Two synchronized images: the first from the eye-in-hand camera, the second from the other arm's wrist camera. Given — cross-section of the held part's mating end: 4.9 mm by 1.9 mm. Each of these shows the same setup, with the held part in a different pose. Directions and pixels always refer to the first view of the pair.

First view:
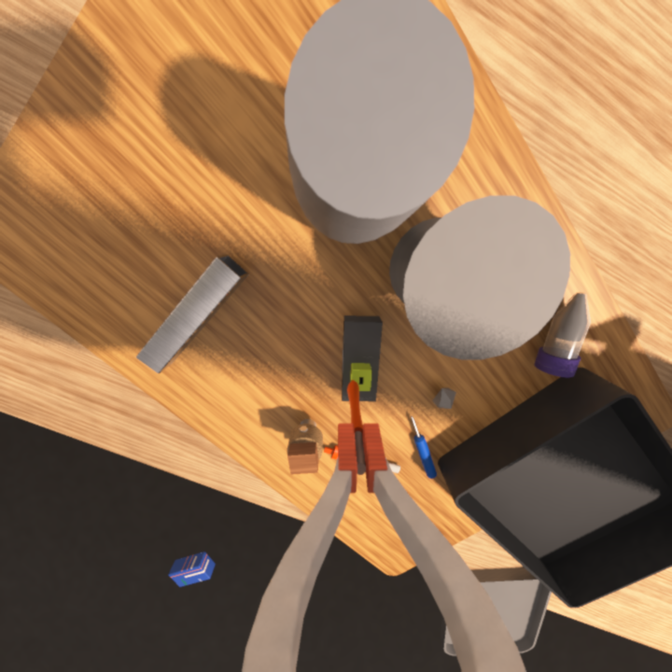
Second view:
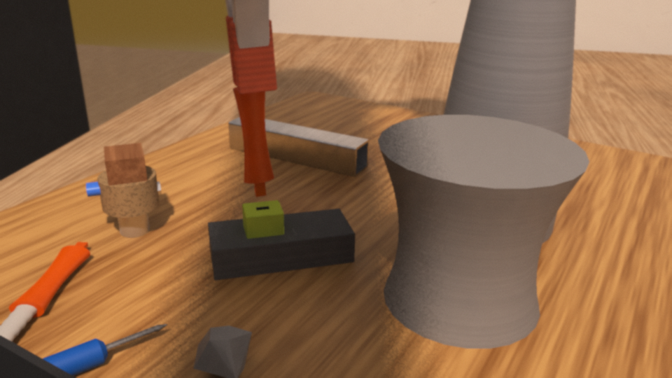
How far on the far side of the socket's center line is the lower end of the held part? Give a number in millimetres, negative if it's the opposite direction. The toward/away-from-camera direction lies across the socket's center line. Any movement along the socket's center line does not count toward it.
-1
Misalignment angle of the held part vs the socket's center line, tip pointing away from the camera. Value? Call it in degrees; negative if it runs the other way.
-3
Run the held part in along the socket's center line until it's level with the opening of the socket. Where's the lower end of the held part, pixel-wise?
(352,380)

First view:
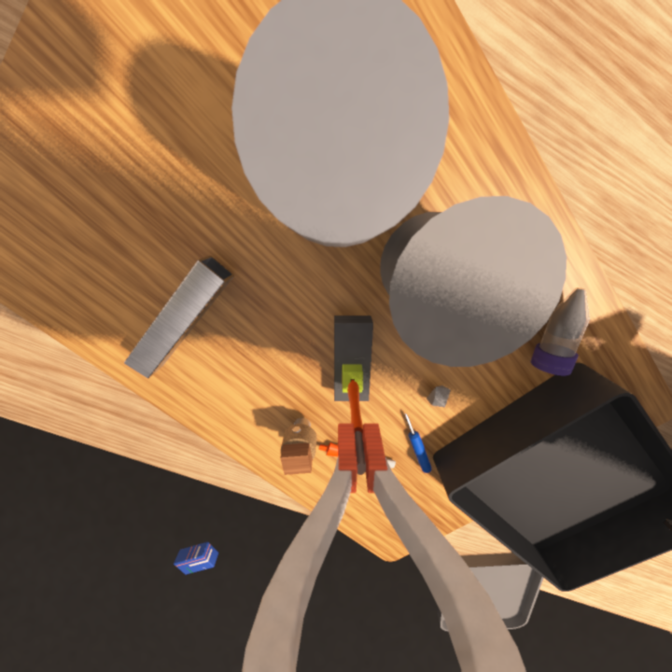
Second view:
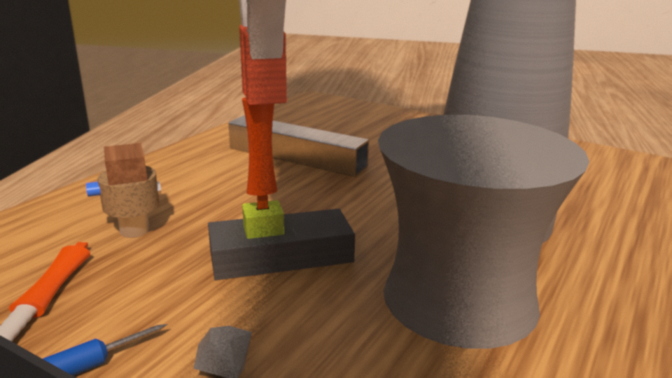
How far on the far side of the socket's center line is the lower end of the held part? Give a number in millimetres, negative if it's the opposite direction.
0
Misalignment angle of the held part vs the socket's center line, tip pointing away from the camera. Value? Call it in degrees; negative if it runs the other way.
0
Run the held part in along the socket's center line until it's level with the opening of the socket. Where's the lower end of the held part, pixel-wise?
(352,382)

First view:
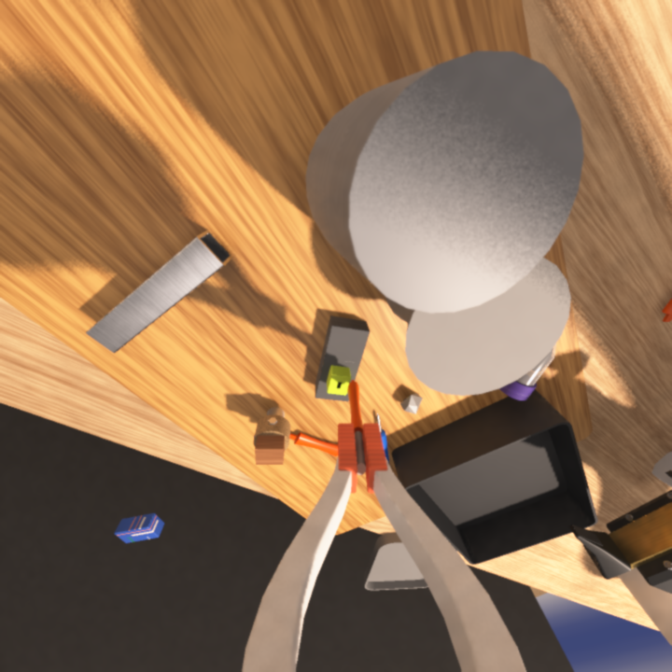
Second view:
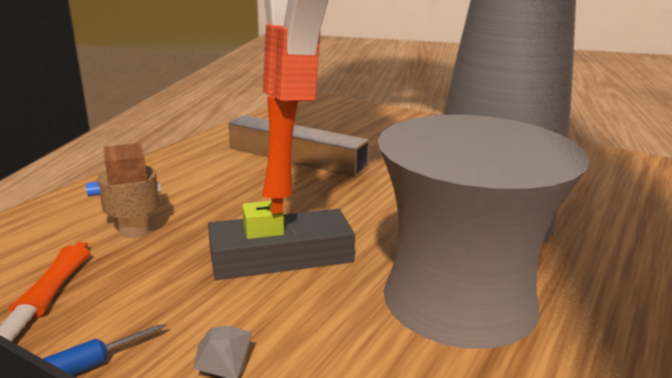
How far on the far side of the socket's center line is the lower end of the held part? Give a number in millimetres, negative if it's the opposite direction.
-2
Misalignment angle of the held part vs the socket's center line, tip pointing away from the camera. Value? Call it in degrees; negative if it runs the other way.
+7
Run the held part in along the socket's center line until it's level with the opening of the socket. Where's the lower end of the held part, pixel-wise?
(352,381)

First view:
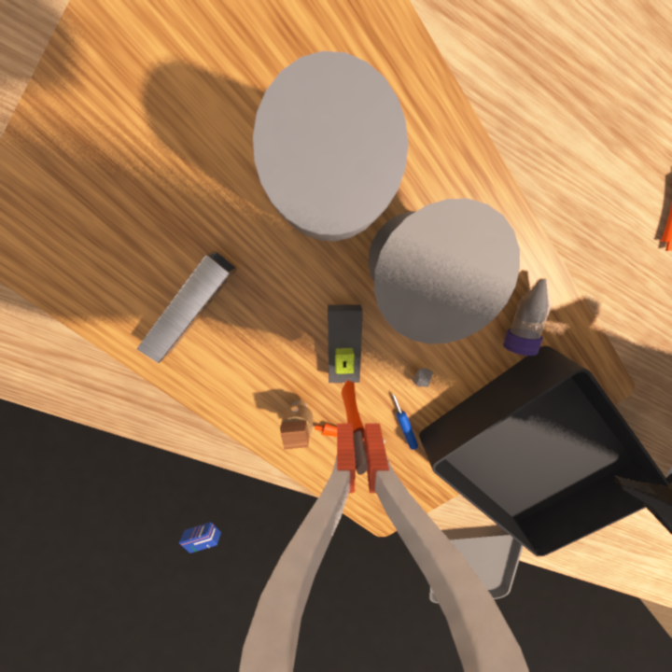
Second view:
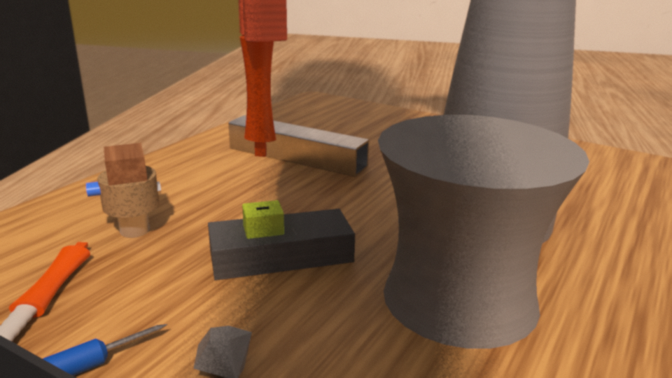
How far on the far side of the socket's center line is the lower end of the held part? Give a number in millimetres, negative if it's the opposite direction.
0
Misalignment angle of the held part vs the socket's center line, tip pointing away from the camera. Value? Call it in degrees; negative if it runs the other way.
0
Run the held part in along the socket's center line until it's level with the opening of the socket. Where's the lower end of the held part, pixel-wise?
(344,364)
